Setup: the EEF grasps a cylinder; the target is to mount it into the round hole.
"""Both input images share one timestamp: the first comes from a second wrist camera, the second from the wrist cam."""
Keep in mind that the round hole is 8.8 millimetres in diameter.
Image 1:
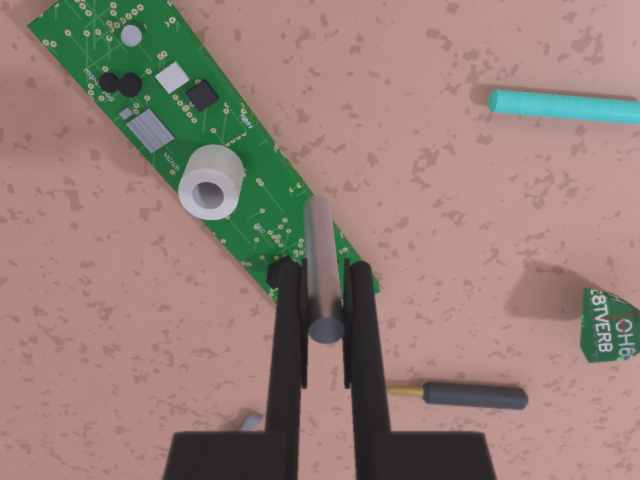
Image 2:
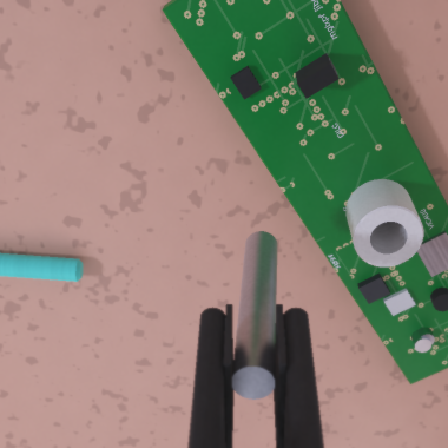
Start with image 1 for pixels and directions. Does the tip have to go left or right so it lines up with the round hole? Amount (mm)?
29.8 mm left
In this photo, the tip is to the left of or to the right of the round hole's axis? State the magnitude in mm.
29.8 mm right
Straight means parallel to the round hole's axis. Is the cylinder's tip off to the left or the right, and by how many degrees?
The left, 3°
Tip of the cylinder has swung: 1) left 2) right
1
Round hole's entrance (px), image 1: [208, 195]
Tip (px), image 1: [316, 207]
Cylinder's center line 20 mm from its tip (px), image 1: [320, 250]
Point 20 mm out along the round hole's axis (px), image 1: [195, 236]
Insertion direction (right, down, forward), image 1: [0.00, -0.58, 0.81]
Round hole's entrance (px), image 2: [388, 238]
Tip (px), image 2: [261, 245]
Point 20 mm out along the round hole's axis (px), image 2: [405, 284]
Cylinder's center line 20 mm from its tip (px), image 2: [258, 293]
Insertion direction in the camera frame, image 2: [0.00, -0.55, 0.84]
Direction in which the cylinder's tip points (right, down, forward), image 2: [0.05, -0.55, 0.84]
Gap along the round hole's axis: 4.9 mm
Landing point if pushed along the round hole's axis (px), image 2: [261, 235]
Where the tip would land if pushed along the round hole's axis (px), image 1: [317, 198]
